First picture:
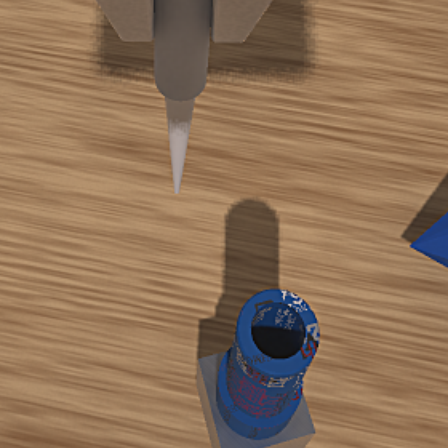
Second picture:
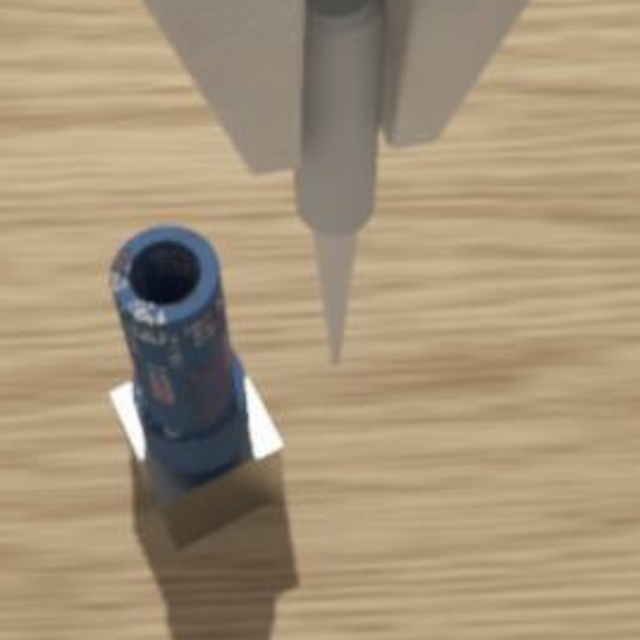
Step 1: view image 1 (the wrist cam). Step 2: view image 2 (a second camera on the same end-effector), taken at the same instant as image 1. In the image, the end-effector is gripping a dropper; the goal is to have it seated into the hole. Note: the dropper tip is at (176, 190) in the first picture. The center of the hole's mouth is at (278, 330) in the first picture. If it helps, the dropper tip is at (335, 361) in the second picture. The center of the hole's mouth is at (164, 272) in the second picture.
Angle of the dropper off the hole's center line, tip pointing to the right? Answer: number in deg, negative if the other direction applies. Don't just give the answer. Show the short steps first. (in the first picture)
Tip at (176, 190)
50 mm back along its center line: (181, 62)
If it were straight, that would be at (176, 64)
The difference has a component of 3.6 px to the right
At about 6.16 px/mm, that's 3.6 / 6.16 = 0.6 mm
Its tail end leans asin(0.6 / 50) = 1° that way, so its tip points to the left
Final answer: -1
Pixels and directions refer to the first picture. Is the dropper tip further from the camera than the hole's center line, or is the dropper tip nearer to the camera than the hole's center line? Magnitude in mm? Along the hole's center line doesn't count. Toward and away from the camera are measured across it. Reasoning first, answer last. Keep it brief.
The first picture: tip at (176, 190), hole at (278, 330)
The second picture: tip at (335, 361), hole at (164, 272)
Let g be the gap along the axis, d the offset away from the first picture's camera, and s the offset to the right in the first picture
s ≈ -24.4 mm
In the first picture it looks 17.0 mm out along the axis: 0.28 g + 0.93 d + 0.23 s = 17.0
In the second picture it looks -16.9 mm out along the axis: 0.46 g - 0.87 d + 0.17 s = -16.9
Solving: g = 11.6 mm, d = 20.8 mm
Final answer: Further, 20.8 mm
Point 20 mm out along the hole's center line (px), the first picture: (288, 300)
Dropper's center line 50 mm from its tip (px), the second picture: (335, 176)
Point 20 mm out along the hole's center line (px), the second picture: (151, 207)
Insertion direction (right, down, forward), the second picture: [0.00, 0.58, 0.81]
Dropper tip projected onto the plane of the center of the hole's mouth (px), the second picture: (334, 394)
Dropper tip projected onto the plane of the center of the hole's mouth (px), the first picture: (176, 212)
